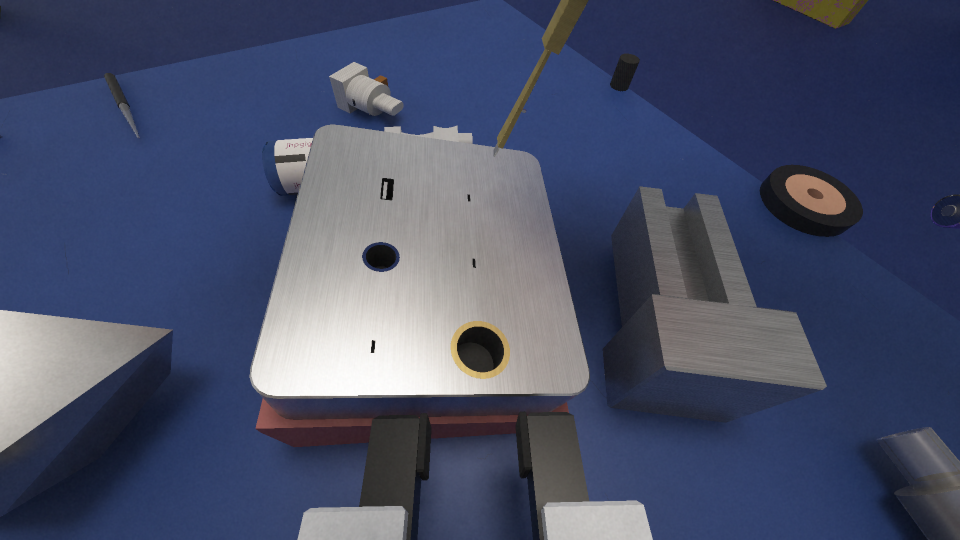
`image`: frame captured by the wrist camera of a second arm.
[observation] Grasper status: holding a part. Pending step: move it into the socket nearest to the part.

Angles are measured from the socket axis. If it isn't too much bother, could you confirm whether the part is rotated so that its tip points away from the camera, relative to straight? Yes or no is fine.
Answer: No
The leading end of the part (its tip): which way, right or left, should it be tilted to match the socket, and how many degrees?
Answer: Right, 9°
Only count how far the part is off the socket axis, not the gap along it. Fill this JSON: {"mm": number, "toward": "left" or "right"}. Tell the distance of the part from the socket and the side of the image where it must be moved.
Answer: {"mm": 4.7, "toward": "left"}
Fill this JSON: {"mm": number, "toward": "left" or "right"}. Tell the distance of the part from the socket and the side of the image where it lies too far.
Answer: {"mm": 4.7, "toward": "right"}
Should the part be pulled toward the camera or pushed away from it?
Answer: pulled
